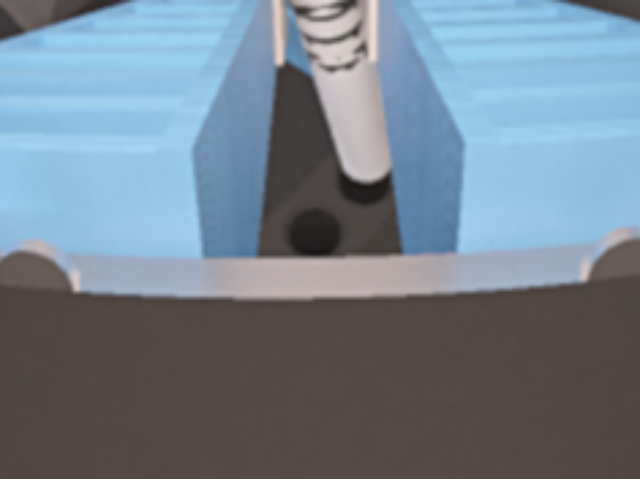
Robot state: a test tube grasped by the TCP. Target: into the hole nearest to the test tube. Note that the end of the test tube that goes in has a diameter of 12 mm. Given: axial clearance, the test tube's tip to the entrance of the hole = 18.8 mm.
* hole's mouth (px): (364, 178)
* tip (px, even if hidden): (368, 159)
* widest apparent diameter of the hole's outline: 53 px
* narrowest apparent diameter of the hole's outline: 47 px
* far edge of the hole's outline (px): (367, 155)
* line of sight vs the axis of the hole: 25°
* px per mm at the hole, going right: 3.9
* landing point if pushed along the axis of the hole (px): (364, 191)
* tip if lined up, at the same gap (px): (368, 145)
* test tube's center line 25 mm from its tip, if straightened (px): (374, 106)

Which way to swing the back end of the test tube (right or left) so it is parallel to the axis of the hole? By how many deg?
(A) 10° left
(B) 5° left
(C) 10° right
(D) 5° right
C

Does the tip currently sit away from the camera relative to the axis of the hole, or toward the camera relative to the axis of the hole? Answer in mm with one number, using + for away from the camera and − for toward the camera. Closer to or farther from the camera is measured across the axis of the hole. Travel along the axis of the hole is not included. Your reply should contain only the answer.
-4

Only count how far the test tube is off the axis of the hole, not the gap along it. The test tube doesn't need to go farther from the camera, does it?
Yes, it does.
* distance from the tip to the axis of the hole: 4 mm
